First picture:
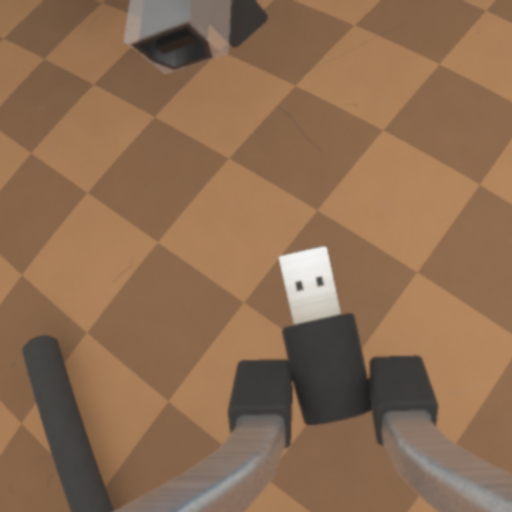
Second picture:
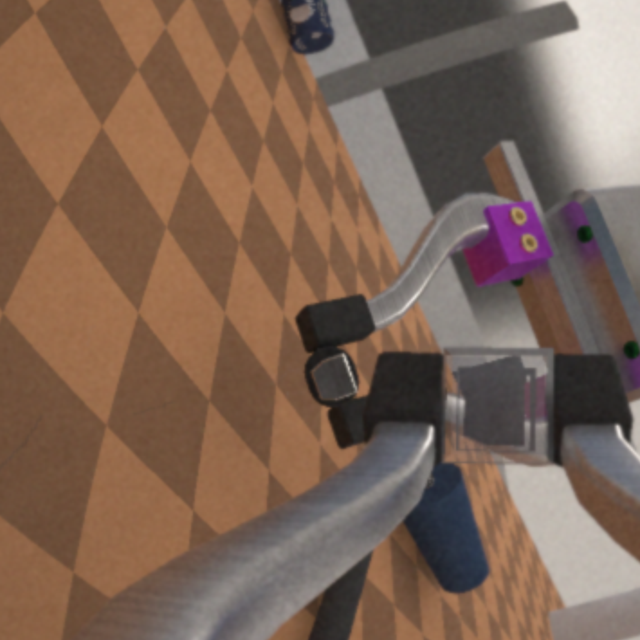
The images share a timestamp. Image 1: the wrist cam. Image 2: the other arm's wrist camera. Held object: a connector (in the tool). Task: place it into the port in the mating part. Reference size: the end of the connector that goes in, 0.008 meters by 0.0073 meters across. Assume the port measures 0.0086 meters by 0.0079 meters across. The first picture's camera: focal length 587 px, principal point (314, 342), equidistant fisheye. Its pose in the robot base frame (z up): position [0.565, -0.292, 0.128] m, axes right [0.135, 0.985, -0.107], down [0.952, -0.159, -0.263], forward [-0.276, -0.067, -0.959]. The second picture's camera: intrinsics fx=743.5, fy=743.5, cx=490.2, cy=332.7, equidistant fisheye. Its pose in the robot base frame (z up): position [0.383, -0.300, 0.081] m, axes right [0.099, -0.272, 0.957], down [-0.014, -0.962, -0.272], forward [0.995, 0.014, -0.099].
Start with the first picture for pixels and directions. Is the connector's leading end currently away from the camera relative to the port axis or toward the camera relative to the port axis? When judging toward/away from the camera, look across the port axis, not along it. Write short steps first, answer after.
Tip at (302, 252), port at (176, 49)
Gap along the axis ≈ 25.8 mm
Pushed straight in, it lands at (299, 121)
Its miss has a component of 72.0 px away from the camera
Scale that way ≈ 3.03 px/mm
Offset = 72.0 / 3.03 = 23.8 mm
So: Away

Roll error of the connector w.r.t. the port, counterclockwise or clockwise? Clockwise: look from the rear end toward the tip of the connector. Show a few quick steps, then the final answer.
Across its tip, its midline runs from (279, 257) to (324, 248)
Matched to the port, that would run from (281, 258) to (323, 247)
So it's rolled about 21° clockwise
So: Clockwise

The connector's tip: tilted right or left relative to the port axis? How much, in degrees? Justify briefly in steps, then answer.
Tip at (302, 252)
20 mm back along its center line: (327, 364)
If it were straight, that would be at (305, 367)
The difference has a component of 24.1 px right
At about 5.77 px/mm, that's 24.1 / 5.77 = 4.2 mm
Its rear end leans asin(4.2 / 20) = 12° that way, so its tip points left
So: 12° left

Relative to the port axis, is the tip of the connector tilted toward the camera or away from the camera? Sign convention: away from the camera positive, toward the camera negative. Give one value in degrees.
-8

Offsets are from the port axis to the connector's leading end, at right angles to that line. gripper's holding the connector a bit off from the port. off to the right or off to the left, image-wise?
to the right
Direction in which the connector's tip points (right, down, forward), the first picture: [-0.22, -0.97, -0.05]
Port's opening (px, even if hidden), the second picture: (494, 412)
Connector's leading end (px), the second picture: (333, 379)
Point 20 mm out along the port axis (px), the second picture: (492, 417)
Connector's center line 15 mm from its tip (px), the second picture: (331, 376)
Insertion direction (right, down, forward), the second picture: [0.02, -0.15, -0.99]
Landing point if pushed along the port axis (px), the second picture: (302, 365)
